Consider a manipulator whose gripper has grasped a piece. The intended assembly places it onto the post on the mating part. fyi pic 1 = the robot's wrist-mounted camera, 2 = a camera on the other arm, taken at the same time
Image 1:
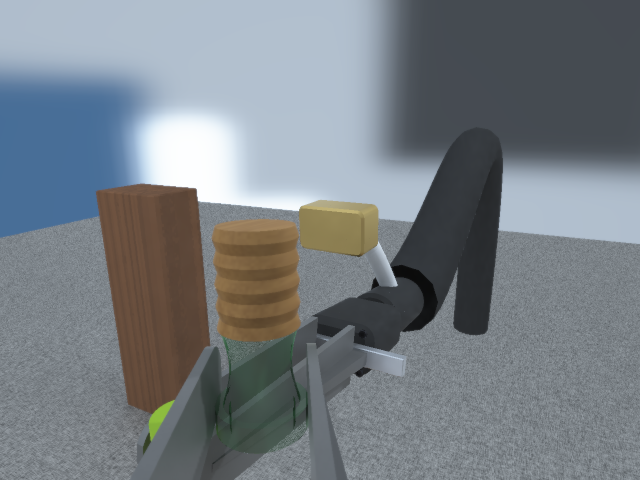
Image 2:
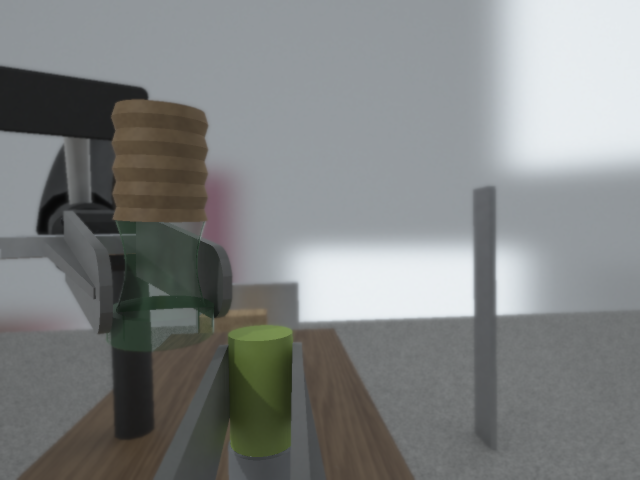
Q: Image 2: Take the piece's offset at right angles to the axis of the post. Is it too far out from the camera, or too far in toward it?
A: Too far in toward the camera, 2.4 mm.

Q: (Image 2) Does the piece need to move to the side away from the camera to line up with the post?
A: Yes

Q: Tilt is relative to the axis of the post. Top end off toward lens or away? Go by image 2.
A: toward

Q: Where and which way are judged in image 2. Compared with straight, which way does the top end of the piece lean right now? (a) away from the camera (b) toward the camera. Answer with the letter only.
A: b

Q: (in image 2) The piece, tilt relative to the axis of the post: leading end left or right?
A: left

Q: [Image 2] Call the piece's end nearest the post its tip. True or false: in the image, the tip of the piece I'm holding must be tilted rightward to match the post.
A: True
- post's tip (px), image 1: [181, 416]
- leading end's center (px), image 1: [263, 422]
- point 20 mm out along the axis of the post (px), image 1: [175, 363]
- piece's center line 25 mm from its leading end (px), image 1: [260, 349]
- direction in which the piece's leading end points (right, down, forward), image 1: [0.01, 0.98, 0.19]
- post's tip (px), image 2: [260, 332]
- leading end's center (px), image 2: [162, 334]
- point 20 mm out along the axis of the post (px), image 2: [259, 269]
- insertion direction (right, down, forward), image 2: [0.01, 1.00, 0.03]
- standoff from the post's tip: 2.3 mm
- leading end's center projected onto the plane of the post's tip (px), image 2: [162, 342]
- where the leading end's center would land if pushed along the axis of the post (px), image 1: [263, 428]
